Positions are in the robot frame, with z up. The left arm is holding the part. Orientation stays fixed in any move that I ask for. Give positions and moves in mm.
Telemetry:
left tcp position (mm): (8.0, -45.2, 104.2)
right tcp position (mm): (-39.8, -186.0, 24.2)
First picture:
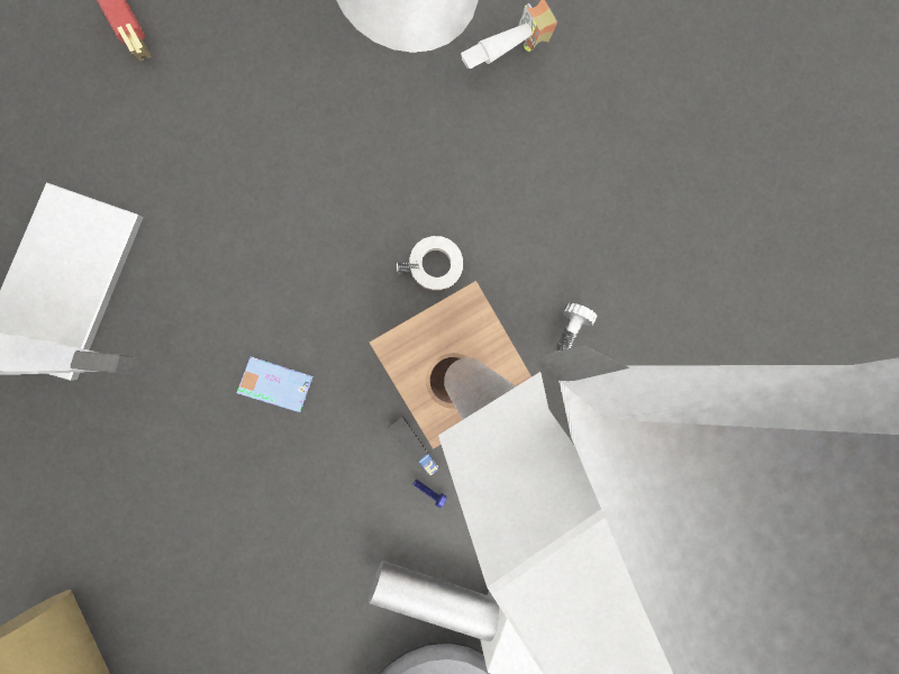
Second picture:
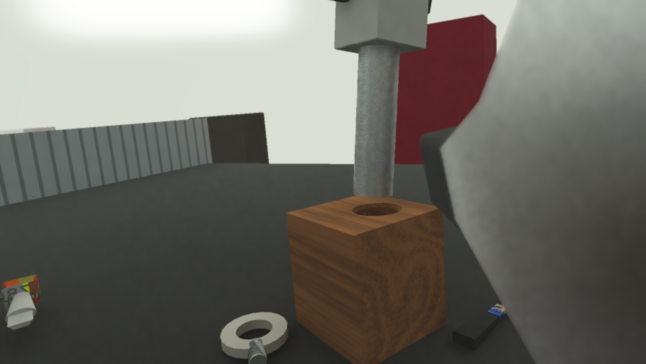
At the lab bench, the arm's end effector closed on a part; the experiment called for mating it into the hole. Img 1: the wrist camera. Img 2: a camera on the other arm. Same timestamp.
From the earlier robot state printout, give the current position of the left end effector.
(8.0, -45.2, 104.2)
